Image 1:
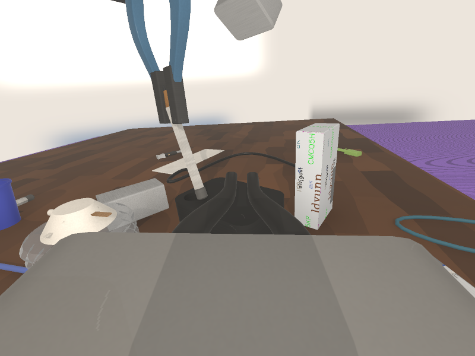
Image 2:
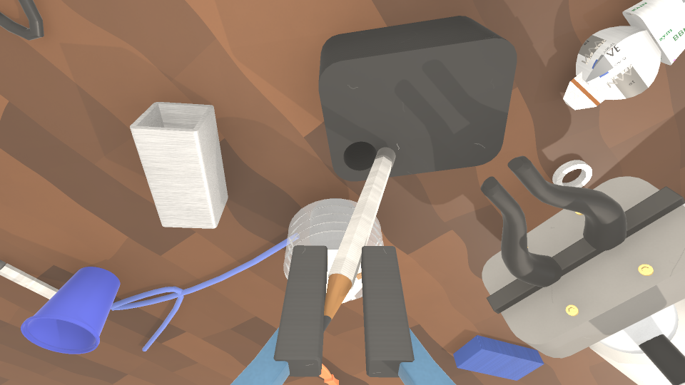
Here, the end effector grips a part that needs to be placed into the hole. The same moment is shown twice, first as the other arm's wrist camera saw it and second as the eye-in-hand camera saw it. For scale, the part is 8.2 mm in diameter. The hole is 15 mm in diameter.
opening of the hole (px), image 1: (193, 196)
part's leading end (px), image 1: (203, 198)
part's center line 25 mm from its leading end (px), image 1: (192, 167)
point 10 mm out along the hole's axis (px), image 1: (191, 184)
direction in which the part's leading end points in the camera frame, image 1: [0.30, 0.94, 0.14]
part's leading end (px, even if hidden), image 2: (386, 154)
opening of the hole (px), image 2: (360, 156)
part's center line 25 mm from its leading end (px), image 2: (374, 187)
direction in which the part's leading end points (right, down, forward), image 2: [0.28, -0.60, 0.75]
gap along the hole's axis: 1.1 mm
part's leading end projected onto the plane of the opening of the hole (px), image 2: (386, 152)
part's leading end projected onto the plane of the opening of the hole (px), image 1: (203, 199)

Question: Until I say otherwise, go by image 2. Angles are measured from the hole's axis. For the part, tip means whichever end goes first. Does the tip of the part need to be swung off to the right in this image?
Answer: No.

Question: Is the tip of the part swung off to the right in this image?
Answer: Yes.

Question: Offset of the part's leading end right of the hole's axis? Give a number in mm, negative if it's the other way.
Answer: 11.5
